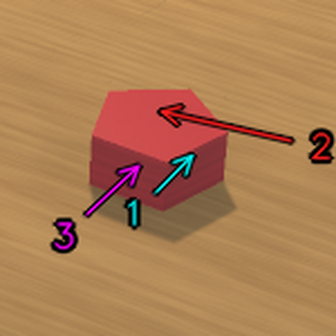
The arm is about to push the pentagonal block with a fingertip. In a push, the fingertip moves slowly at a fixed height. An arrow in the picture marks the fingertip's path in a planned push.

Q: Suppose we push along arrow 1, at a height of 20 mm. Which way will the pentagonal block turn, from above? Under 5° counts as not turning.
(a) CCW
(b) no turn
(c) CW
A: a
